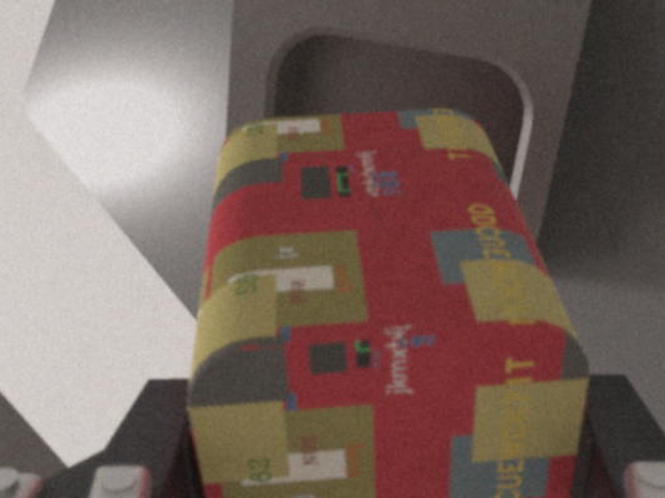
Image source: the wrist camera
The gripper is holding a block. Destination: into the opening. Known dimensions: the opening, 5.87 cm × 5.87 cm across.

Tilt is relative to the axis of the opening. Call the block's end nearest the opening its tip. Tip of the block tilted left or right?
Left

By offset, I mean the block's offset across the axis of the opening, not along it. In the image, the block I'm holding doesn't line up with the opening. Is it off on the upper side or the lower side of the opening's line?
lower

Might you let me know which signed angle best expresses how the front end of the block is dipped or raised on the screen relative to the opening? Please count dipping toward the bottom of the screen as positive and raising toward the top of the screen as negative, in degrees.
-10°

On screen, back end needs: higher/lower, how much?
Higher, 10°

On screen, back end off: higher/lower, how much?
Lower, 10°

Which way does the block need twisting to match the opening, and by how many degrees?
Clockwise, 8°

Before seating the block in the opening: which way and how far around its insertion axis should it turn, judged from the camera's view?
clockwise 8°
